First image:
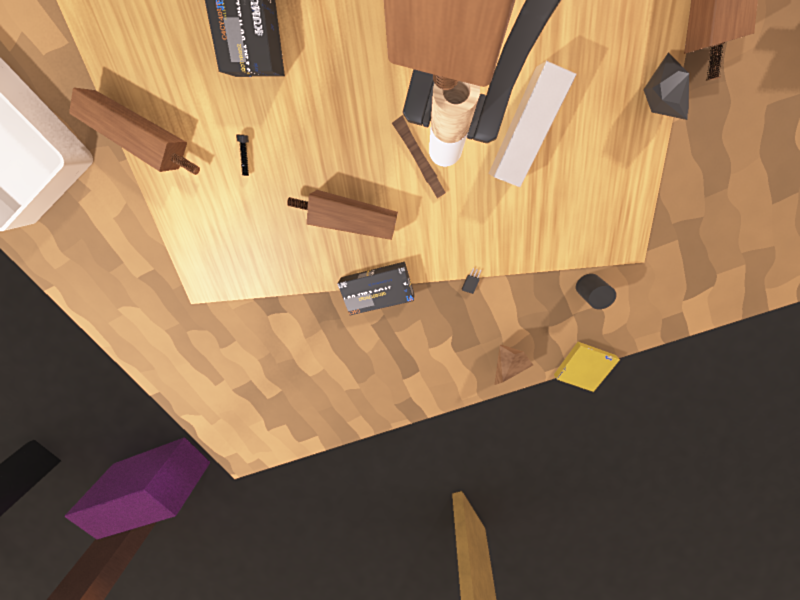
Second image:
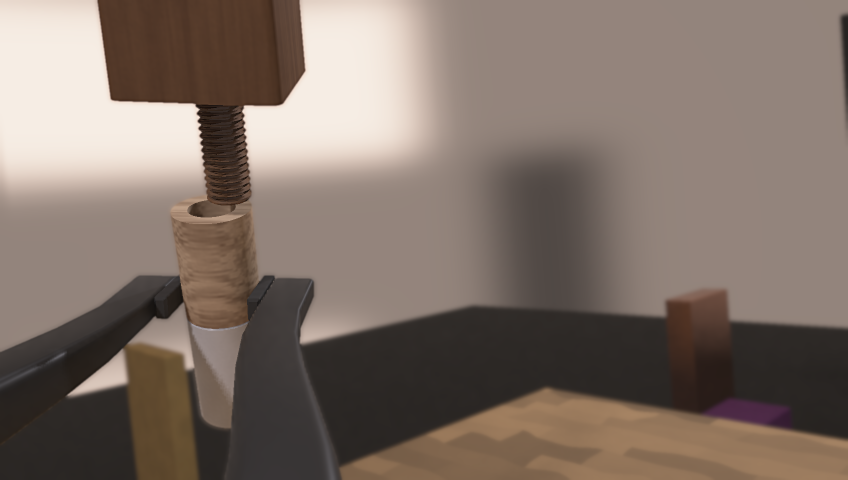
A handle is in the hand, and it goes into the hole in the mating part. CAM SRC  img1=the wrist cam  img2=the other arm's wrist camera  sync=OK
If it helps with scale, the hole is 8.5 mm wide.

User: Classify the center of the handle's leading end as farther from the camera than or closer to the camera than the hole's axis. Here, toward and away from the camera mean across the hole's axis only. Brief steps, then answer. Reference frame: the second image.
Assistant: The second image: tip at x=229, y=197, hole at x=211, y=208
The first image: tip at x=446, y=77, hole at x=456, y=90
Let g be the gap along the axis, d the offset away from the second image's camera, and s the offset to the right in the second image
s ≈ 3.3 mm
In the second image it looks 1.6 mm out along the axis: 0.93 g + 0.37 d - 0.01 s = 1.6
In the first image it looks 2.8 mm out along the axis: 0.5 g - 0.85 d - 0.17 s = 2.8
Solving: g = 2.7 mm, d = -2.4 mm
=> Closer

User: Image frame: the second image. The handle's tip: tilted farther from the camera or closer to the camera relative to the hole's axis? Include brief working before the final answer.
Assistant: If it were straight, the handle would be seen about 69° from end-on
It's seen about 67° from end-on
Its rear end leans 69 - 67 = 2° closer to the camera, so its tip points farther from the camera
=> Farther
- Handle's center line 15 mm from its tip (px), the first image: x=450, y=39
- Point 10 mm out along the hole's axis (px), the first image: x=460, y=69
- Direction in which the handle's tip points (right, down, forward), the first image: [0.06, -0.01, 1.00]
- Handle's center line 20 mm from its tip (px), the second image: x=217, y=85
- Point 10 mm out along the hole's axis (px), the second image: x=205, y=155
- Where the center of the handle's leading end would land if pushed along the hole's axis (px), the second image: x=231, y=211
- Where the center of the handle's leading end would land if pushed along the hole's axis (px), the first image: x=445, y=83

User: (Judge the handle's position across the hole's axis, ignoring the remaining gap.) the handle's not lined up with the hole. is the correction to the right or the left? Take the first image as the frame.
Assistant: to the right

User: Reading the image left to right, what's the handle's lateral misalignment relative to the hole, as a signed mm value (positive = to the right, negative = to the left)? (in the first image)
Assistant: -3.6 mm
